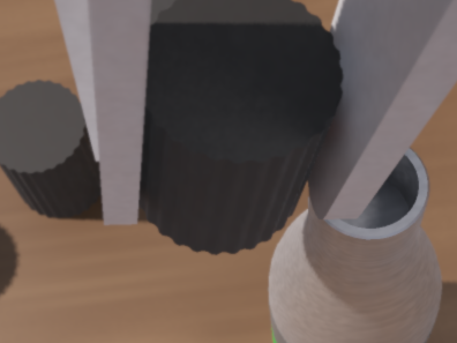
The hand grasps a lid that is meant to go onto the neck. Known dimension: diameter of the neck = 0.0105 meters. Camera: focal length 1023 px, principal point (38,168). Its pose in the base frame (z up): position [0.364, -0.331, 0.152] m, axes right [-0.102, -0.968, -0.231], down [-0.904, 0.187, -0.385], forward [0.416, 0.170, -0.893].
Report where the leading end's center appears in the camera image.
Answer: (215,175)

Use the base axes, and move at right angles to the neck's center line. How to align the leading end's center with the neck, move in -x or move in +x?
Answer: -x

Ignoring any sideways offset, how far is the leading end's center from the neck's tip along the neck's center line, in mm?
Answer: 2.8 mm

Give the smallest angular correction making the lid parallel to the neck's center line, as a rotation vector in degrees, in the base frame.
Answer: [-9, 0, 0]

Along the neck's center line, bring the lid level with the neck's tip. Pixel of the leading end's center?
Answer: (218,187)

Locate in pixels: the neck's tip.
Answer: (368,183)

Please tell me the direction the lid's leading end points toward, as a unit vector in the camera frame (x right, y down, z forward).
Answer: [0.07, 0.41, 0.91]

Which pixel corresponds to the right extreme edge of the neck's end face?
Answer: (430,182)

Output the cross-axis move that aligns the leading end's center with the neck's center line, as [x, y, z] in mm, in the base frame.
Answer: [-2.3, -13.3, 0.0]

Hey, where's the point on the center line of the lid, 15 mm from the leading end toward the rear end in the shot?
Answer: (232,97)

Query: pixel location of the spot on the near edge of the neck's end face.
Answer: (371,238)

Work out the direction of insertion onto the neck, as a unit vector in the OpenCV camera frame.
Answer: [0.23, 0.39, 0.89]

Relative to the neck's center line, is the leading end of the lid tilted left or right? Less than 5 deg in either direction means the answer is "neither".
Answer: Left

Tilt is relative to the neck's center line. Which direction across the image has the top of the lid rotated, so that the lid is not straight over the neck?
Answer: Right

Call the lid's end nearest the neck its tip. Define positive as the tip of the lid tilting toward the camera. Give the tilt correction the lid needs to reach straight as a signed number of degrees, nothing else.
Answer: -2

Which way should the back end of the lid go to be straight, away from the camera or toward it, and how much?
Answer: Toward the camera, 2 degrees.

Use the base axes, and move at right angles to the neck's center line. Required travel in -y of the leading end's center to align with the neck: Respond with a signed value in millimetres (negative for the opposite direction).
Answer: 13.3
